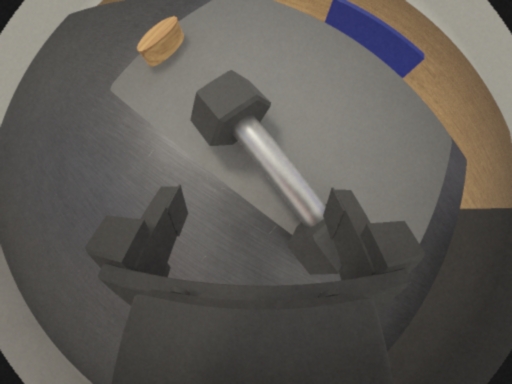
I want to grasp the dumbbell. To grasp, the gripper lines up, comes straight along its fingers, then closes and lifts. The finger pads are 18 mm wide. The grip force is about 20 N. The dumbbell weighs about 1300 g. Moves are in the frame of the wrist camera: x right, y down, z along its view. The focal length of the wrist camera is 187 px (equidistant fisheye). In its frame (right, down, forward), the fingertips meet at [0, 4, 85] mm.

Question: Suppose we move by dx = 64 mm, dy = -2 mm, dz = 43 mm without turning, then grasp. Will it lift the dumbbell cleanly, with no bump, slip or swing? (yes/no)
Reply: no

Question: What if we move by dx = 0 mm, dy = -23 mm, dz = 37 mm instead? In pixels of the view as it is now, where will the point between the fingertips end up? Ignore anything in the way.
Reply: [255, 164]

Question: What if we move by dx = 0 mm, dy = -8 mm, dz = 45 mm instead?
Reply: [255, 186]

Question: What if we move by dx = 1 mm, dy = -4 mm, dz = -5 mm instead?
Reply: [257, 192]
